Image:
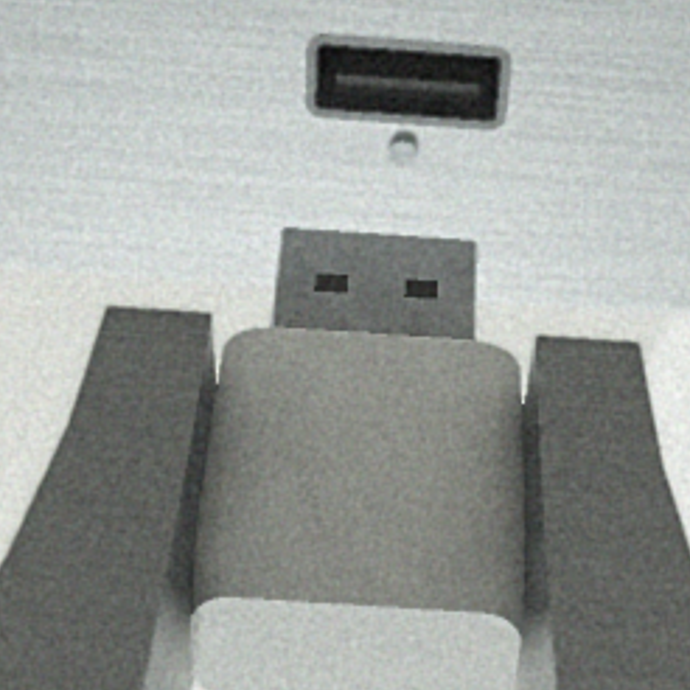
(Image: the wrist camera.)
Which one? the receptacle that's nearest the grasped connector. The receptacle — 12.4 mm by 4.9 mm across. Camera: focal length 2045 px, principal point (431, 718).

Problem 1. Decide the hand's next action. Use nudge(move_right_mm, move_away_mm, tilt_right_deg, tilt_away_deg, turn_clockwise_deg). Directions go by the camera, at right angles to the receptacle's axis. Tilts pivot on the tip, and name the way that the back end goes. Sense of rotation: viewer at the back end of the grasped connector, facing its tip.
nudge(1.3, -1.8, 0, 0, 0)
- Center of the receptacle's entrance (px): (407, 83)
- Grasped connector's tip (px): (377, 262)
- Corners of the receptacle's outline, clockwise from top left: (316, 42), (503, 56), (496, 122), (314, 109)
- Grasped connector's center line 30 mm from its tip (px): (357, 599)
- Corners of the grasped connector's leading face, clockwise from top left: (280, 224), (478, 238), (471, 299), (279, 286)
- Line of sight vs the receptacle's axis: 30°
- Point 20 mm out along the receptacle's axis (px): (399, 254)
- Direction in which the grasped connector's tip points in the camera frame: [0.02, -0.73, 0.68]
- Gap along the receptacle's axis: 18.3 mm
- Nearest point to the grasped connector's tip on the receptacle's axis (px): (400, 238)
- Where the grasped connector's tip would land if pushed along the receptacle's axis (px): (387, 105)
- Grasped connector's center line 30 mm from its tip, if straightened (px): (357, 599)
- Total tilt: 0°
